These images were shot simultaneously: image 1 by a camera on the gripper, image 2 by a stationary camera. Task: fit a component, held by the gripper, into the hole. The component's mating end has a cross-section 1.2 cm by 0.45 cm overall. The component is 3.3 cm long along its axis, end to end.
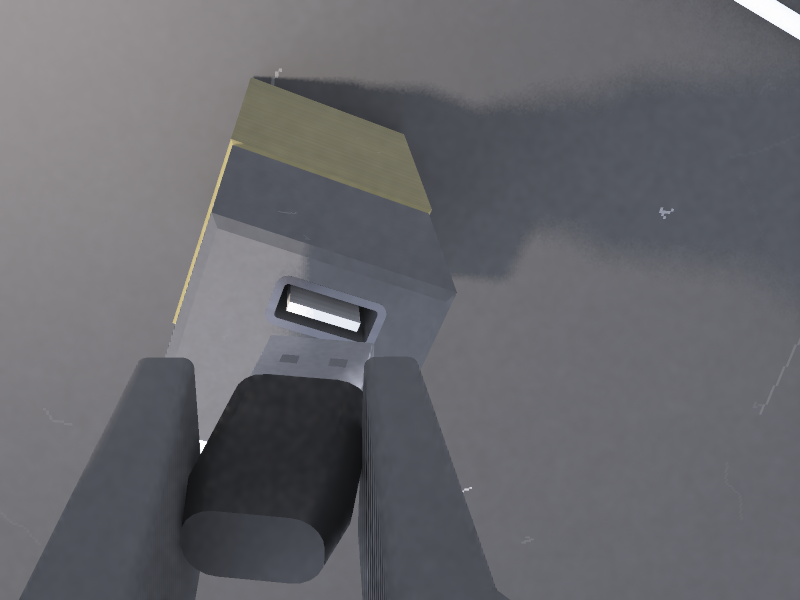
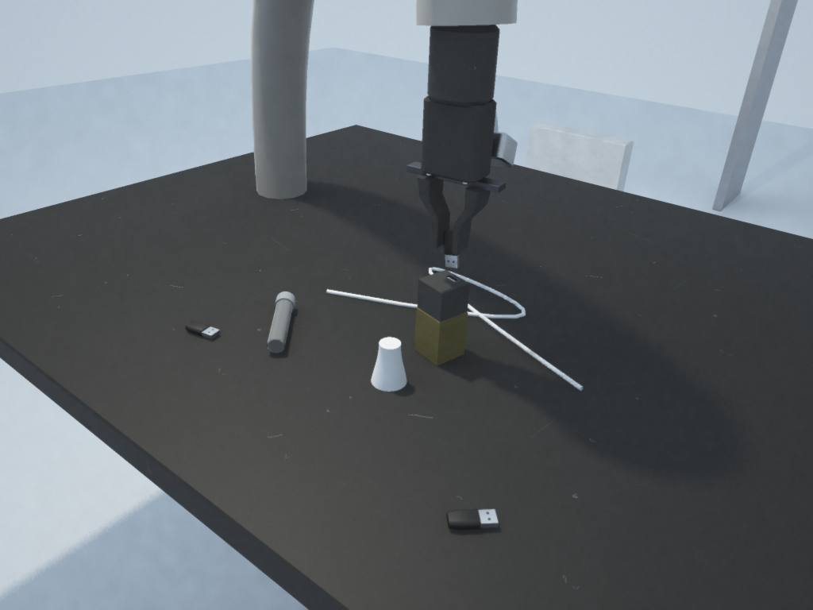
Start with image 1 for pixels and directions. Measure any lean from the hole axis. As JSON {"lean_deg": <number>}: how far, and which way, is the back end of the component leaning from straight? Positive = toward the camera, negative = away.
{"lean_deg": 4}
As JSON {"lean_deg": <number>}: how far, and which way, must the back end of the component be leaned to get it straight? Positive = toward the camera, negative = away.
{"lean_deg": -4}
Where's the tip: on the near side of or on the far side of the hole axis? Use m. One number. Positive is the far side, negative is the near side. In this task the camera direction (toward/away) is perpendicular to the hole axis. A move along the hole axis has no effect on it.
0.000
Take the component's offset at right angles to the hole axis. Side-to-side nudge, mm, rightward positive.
1 mm
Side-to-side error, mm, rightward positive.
-1 mm
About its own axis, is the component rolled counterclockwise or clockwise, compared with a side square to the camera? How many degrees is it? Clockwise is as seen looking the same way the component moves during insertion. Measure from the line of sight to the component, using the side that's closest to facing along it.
counterclockwise, 17°
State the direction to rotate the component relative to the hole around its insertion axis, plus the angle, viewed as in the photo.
clockwise, 19°
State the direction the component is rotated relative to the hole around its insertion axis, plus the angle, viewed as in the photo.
counterclockwise, 19°
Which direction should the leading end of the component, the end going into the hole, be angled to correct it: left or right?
left
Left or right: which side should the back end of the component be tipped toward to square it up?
Right
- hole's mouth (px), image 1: (326, 314)
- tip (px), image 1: (322, 355)
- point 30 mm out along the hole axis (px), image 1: (331, 461)
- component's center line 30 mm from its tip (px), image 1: (261, 522)
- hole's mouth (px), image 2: (452, 278)
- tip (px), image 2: (452, 266)
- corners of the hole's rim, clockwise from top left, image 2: (445, 276), (449, 274), (458, 280), (454, 281)
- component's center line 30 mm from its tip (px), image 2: (450, 234)
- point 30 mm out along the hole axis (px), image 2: (454, 247)
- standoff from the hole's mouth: 0.011 m
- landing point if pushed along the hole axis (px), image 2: (451, 277)
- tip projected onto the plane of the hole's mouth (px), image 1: (321, 311)
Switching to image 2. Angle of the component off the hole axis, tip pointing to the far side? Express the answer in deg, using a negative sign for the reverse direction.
-8
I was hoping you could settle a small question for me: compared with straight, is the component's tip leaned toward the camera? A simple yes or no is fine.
Yes
